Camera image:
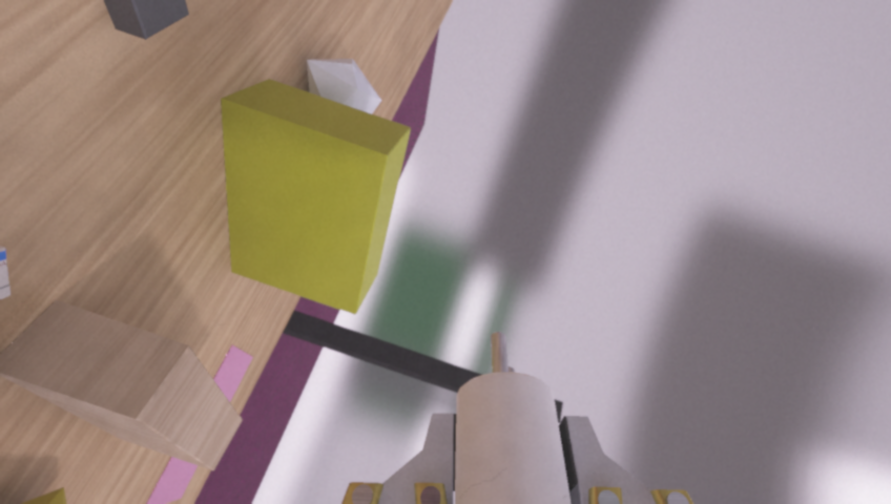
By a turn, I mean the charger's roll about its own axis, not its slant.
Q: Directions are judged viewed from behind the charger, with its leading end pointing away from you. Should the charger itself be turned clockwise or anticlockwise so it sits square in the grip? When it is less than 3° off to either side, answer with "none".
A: Clockwise
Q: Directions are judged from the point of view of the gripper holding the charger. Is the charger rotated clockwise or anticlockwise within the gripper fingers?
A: Anticlockwise
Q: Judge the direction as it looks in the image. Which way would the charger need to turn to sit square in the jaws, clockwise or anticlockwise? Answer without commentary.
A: Clockwise
